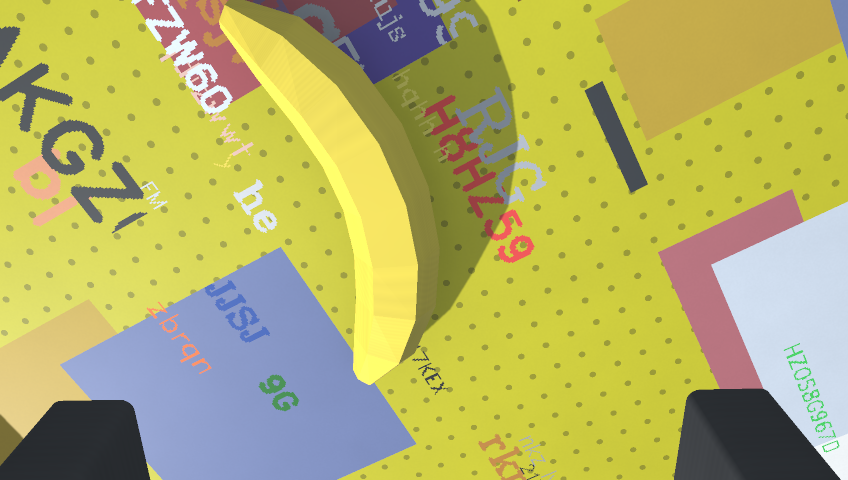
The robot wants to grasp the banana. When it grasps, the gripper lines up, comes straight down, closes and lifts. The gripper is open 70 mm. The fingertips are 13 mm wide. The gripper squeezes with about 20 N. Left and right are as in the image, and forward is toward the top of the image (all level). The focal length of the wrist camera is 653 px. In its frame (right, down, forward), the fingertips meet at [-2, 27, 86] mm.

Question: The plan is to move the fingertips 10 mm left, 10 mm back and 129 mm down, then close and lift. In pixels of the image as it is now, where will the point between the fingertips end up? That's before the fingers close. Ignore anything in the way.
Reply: [387, 200]

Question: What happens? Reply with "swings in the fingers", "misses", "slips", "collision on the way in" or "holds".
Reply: holds
